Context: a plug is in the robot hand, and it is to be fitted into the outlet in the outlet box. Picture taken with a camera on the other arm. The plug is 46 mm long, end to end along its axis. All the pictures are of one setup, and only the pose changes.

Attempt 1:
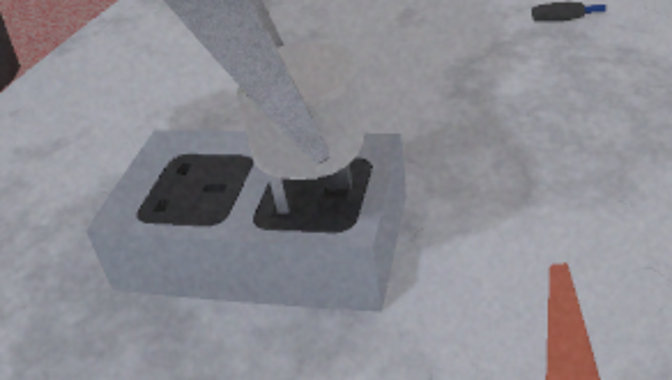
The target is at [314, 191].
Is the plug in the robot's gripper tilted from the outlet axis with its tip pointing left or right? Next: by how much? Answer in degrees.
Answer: right, 1°

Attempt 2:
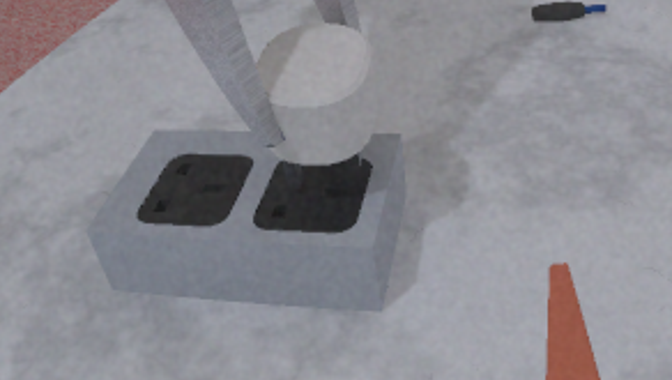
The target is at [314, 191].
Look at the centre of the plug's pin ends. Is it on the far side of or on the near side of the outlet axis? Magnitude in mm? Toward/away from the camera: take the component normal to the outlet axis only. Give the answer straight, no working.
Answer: far side, 9.7 mm

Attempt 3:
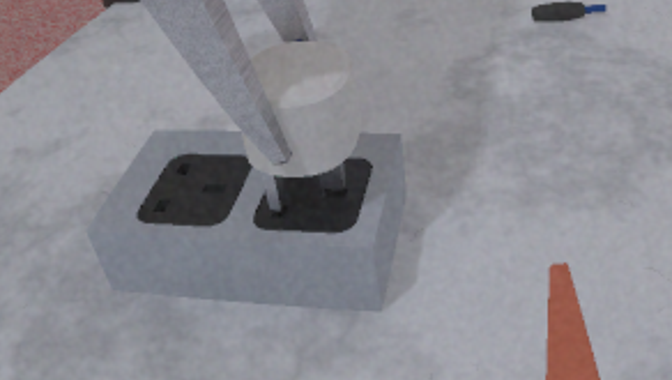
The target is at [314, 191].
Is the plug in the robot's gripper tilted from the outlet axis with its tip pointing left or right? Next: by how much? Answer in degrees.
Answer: 0°
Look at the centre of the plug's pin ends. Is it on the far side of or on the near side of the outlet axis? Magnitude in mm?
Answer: 0.0 mm

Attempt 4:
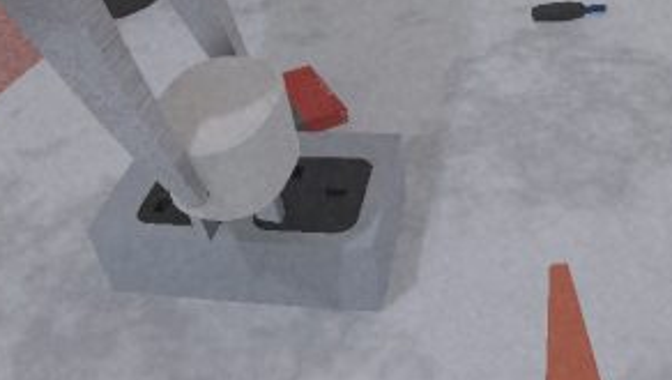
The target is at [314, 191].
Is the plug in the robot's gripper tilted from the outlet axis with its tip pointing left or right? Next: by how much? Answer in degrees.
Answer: right, 3°
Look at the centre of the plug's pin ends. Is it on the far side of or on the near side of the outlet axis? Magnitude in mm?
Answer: near side, 20.5 mm

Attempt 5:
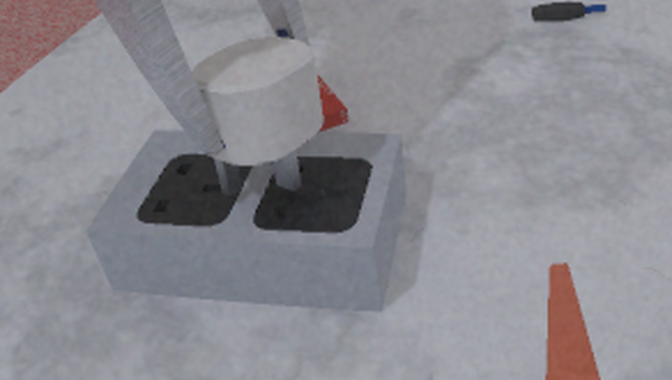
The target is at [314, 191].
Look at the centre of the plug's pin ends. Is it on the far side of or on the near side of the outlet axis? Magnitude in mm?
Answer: far side, 4.9 mm

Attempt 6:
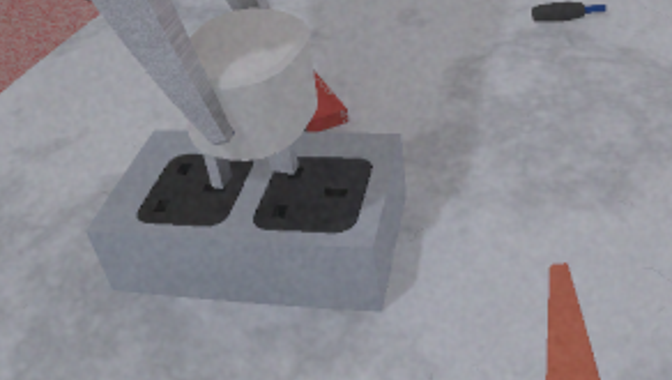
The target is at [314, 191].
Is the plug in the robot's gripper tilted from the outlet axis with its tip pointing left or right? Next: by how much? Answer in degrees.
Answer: left, 1°
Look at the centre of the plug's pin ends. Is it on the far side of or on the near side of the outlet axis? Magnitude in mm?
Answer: near side, 8.5 mm
